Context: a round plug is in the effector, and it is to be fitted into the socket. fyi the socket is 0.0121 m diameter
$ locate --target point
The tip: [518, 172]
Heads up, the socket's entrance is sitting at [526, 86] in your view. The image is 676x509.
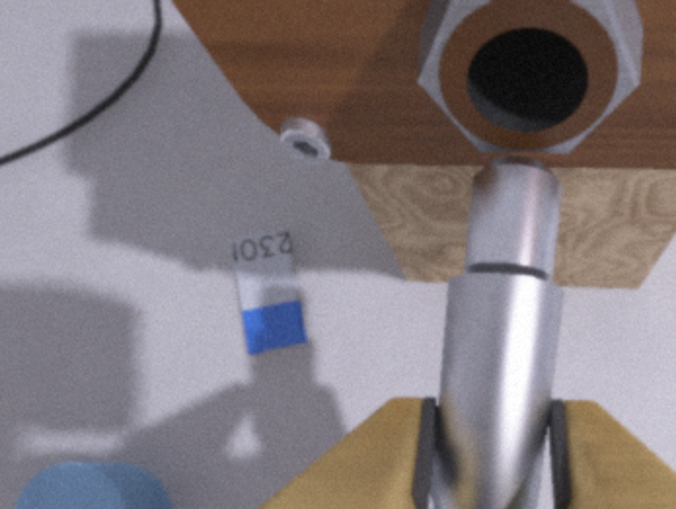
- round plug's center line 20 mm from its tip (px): [501, 336]
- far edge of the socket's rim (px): [523, 132]
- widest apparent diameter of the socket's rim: 122 px
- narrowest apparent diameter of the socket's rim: 105 px
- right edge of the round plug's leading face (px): [550, 175]

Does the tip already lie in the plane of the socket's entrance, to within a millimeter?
yes
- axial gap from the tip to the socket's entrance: 0.1 cm
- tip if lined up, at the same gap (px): [526, 95]
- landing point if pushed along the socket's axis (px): [519, 165]

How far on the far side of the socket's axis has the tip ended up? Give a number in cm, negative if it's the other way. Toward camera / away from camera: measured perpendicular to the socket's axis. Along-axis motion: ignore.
+1.2

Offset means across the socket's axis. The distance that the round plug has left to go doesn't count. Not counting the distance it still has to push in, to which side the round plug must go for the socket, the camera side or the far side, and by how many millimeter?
To the camera side, 12 mm.

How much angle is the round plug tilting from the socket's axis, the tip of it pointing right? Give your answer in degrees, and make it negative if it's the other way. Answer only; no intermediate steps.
+3

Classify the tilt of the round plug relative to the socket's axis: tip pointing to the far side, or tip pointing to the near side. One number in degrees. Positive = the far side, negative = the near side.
-10
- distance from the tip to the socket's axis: 1.2 cm
